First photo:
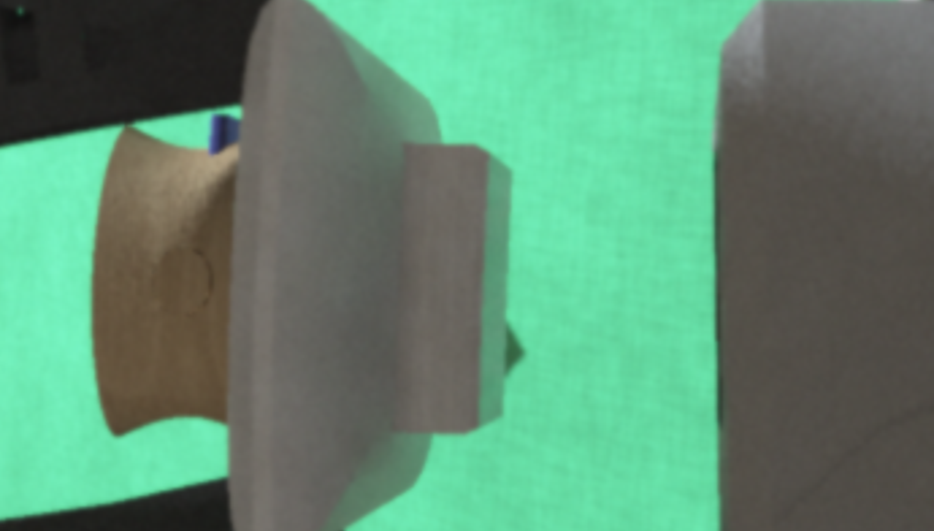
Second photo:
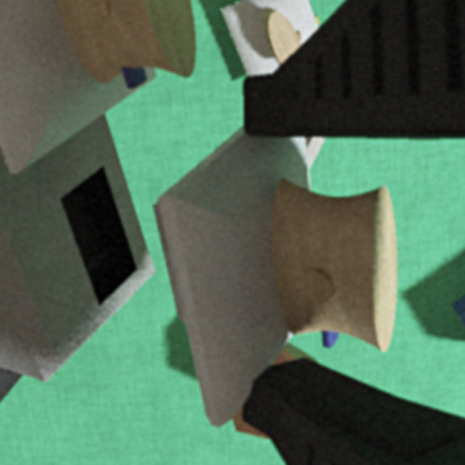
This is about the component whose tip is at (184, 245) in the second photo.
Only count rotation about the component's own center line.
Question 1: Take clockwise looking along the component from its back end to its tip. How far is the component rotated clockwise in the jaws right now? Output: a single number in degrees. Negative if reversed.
-22

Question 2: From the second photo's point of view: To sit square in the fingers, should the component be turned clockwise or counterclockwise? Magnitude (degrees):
clockwise, 22°

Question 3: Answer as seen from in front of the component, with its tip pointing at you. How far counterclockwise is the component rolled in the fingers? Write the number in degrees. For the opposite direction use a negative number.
-22

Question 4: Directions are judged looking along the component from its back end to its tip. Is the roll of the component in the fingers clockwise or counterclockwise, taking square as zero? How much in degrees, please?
counterclockwise, 22°
